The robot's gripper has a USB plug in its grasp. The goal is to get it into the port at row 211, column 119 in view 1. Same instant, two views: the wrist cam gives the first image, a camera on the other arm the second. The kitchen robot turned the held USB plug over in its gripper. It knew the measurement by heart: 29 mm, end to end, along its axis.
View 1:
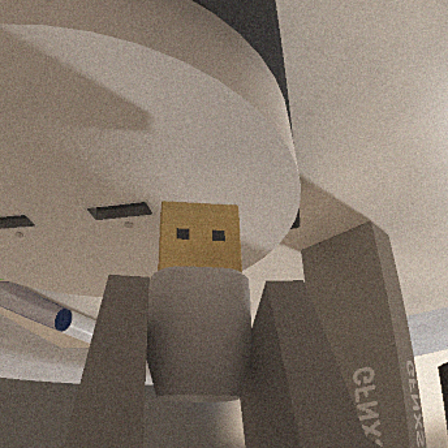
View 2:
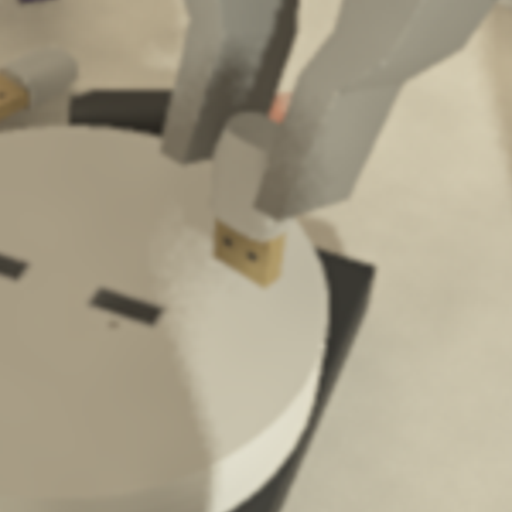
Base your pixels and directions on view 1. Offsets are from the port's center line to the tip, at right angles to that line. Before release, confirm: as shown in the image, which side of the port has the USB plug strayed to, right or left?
Right
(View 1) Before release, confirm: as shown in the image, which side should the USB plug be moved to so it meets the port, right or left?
Left
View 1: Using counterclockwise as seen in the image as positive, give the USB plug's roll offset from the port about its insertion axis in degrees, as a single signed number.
-19
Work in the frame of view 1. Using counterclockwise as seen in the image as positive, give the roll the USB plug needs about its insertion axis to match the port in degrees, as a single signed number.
19
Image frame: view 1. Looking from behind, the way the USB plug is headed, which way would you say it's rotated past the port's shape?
Clockwise.
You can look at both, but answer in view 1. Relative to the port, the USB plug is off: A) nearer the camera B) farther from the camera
A
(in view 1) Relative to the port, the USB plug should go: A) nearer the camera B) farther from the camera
B
